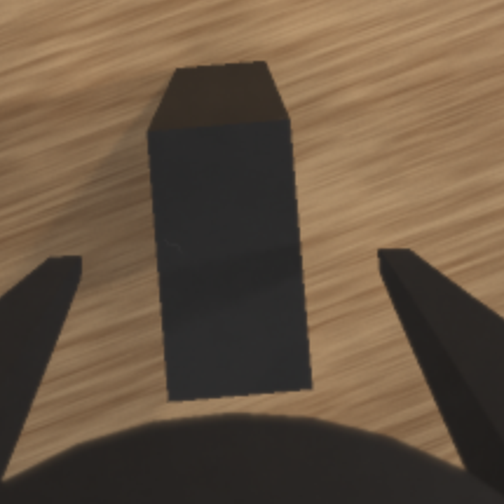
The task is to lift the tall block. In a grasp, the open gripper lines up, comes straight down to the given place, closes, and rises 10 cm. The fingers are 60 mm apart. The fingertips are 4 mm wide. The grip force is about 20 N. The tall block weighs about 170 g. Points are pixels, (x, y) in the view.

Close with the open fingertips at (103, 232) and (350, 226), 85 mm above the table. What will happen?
It's held firmly, and lifts cleanly.
